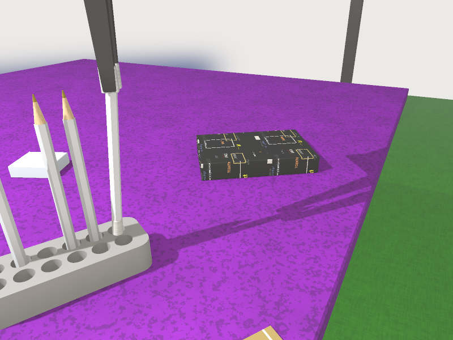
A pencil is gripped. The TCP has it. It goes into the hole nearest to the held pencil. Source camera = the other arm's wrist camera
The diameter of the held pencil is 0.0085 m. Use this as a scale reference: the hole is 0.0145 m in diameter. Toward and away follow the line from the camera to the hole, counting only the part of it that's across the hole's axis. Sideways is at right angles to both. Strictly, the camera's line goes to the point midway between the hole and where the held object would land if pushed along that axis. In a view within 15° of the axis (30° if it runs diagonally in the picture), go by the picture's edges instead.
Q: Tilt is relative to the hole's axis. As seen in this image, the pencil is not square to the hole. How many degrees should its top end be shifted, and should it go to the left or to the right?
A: 6 degrees, to the left
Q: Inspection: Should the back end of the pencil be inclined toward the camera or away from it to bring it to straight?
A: The back end should be inclined 3° toward the camera.
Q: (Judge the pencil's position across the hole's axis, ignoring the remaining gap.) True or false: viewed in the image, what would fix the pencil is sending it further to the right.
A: True
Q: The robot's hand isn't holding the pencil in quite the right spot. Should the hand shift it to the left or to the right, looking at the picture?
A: It should shift it to the right.
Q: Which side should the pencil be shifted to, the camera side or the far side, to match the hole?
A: The camera side, 4 mm.
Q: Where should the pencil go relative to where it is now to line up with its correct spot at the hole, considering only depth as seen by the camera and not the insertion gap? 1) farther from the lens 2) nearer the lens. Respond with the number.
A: 2
